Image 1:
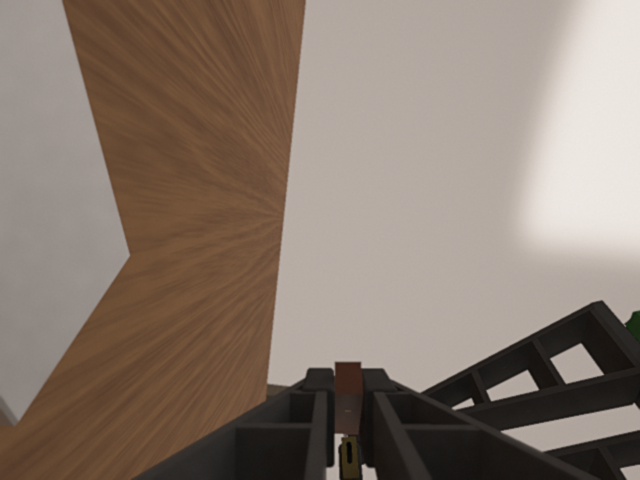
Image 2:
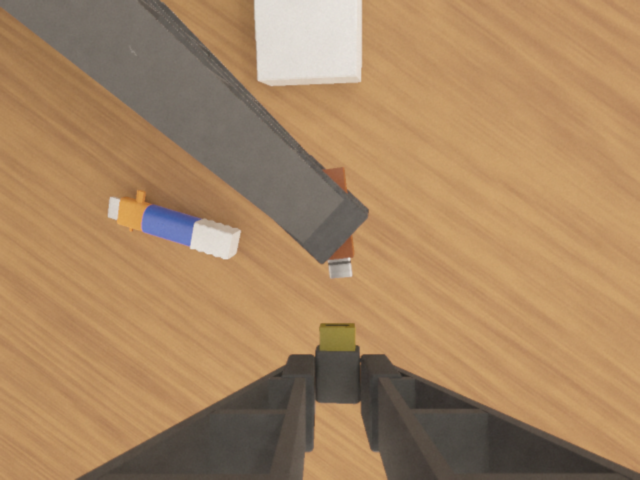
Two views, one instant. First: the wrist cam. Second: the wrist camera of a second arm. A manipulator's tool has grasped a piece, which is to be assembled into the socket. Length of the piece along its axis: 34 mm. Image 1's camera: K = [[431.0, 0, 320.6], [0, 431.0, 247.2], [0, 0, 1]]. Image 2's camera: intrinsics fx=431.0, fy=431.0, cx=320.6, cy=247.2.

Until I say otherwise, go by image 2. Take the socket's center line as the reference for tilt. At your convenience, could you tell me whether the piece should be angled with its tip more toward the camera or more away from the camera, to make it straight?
Toward
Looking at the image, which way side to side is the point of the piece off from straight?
Right
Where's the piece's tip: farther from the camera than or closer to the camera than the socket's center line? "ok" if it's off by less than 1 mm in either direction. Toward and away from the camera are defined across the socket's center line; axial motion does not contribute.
ok
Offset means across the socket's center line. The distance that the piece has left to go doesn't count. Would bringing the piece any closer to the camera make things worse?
No
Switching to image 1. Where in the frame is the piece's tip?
(345, 426)
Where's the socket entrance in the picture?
(349, 452)
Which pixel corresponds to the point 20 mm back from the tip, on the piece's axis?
(346, 399)
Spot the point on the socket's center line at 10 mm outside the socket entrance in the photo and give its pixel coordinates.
(348, 438)
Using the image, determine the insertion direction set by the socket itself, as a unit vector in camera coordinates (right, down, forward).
[0.08, 0.77, 0.64]
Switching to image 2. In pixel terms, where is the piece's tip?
(341, 277)
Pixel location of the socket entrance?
(337, 325)
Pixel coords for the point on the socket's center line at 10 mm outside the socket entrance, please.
(337, 294)
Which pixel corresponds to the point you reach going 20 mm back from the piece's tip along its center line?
(333, 213)
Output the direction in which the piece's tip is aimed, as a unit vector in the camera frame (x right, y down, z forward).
[0.13, 0.98, 0.15]
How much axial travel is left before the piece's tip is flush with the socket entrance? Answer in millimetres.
15 mm
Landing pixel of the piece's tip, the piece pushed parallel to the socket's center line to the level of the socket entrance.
(341, 324)
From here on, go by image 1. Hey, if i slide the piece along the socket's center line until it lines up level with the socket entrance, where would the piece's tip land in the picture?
(346, 448)
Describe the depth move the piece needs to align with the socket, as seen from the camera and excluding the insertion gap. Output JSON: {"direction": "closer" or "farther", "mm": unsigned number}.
{"direction": "closer", "mm": 1}
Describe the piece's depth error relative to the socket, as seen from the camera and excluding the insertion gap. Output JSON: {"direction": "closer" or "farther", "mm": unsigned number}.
{"direction": "farther", "mm": 1}
